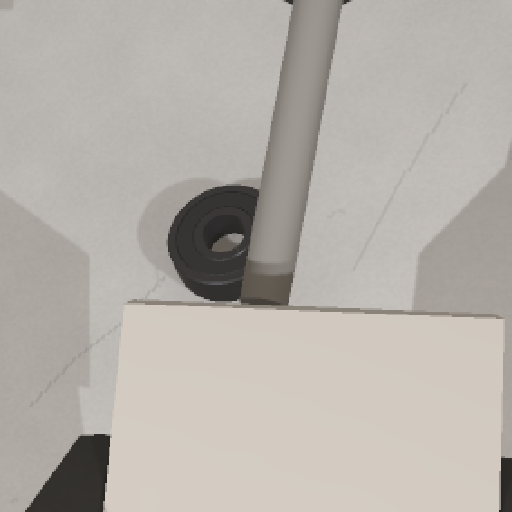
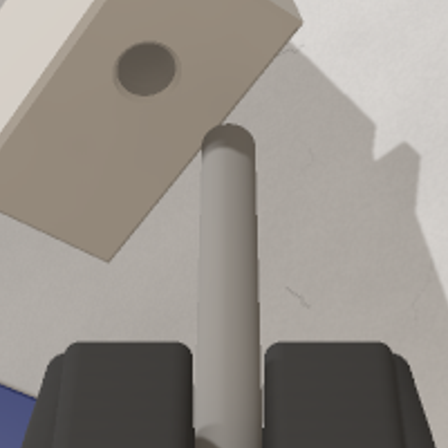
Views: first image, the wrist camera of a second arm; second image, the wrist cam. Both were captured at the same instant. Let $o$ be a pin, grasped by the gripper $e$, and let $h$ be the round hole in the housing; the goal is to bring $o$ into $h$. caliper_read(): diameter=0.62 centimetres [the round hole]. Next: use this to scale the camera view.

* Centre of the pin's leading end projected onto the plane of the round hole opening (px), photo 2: [216, 110]
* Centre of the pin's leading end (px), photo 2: [228, 146]
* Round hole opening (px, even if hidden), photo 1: [259, 334]
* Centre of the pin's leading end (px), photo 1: [263, 304]
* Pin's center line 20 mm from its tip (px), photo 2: [228, 265]
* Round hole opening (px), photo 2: [147, 73]
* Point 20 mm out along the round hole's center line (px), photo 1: [272, 163]
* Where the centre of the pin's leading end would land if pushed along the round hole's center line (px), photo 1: [259, 363]
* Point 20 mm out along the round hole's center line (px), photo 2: [178, 182]
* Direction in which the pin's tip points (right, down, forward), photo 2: [0.00, -0.70, 0.72]
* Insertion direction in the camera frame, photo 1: [-0.09, 0.97, -0.22]
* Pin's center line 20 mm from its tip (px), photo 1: [293, 136]
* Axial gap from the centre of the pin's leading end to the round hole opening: 7.1 mm
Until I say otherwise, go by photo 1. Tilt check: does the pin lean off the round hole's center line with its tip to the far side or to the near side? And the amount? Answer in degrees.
9.1° to the far side
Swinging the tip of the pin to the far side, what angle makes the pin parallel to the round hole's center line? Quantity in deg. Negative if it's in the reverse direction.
-9.1
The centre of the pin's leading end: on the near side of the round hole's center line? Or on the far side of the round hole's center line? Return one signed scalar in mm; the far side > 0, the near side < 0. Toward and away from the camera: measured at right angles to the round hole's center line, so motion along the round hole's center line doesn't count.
9.1
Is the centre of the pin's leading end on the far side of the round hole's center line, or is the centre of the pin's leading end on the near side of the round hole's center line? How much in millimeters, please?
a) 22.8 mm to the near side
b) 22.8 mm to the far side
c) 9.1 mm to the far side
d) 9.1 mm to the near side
c
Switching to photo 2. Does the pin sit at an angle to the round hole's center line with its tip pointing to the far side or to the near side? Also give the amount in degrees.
3.0° to the far side
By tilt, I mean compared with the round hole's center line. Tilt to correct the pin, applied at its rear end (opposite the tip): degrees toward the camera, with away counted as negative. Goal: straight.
-3.0°
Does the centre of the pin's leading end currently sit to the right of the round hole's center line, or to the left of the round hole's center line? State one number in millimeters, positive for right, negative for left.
5.8
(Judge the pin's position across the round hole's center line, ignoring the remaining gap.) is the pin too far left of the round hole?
no
